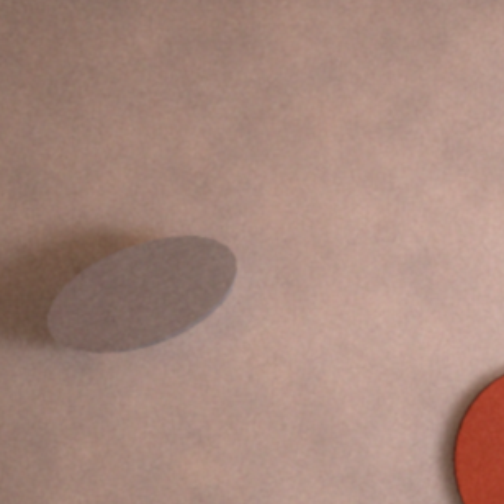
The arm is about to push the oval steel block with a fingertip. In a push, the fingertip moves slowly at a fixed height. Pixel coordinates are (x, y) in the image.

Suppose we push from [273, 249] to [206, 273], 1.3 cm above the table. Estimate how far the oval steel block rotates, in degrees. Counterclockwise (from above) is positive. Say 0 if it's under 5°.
0
